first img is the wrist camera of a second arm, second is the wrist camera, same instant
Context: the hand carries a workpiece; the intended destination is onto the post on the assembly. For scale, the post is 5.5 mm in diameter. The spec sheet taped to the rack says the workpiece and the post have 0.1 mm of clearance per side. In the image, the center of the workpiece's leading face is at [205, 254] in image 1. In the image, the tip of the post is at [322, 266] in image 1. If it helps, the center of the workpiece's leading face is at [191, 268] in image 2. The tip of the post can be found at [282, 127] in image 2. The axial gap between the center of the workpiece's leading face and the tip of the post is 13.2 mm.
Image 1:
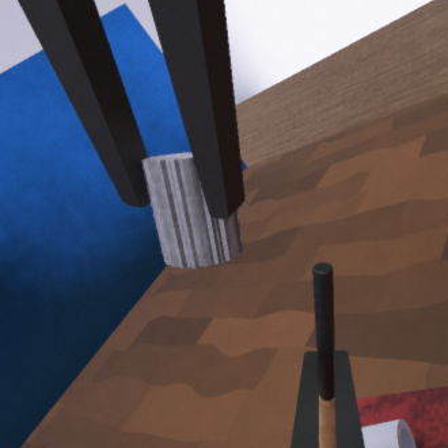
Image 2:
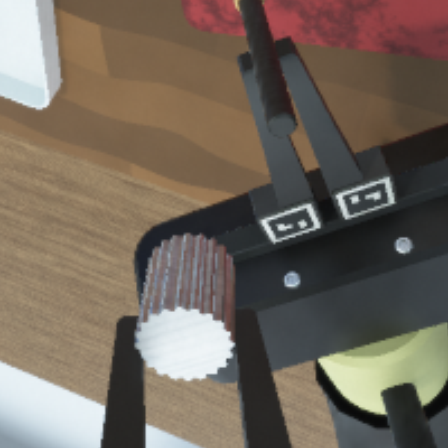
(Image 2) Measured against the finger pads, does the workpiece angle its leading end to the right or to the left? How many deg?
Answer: right, 6°
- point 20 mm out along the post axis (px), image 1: [320, 194]
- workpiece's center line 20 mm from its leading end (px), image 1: [186, 158]
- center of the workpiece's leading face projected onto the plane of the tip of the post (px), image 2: [187, 220]
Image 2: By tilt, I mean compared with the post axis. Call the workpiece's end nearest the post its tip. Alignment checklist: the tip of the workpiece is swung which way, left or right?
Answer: right
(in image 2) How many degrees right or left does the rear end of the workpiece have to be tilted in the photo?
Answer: 5° right.
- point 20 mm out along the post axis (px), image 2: [302, 200]
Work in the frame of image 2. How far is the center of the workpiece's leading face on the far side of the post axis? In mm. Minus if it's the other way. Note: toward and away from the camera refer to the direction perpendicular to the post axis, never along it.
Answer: 19.9
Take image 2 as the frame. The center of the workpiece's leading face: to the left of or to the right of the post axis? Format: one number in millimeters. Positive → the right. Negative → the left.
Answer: -21.0
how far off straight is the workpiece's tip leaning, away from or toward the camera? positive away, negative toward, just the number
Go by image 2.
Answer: +11°
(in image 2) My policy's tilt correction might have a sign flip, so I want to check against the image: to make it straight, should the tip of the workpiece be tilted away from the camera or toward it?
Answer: The tip should be tilted toward the camera.
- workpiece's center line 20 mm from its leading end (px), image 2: [184, 342]
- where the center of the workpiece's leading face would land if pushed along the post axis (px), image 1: [215, 303]
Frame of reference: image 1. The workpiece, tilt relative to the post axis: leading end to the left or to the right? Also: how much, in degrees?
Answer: 0°
